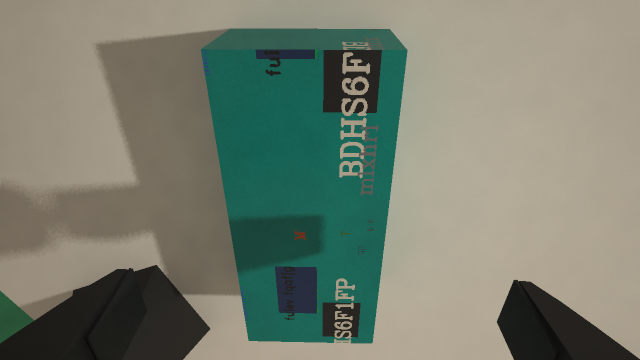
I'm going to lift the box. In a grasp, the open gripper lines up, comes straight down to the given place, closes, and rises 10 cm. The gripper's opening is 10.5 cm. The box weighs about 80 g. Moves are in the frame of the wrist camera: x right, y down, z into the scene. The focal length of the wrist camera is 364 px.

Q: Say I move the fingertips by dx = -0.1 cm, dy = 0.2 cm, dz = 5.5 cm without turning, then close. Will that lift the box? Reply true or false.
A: true
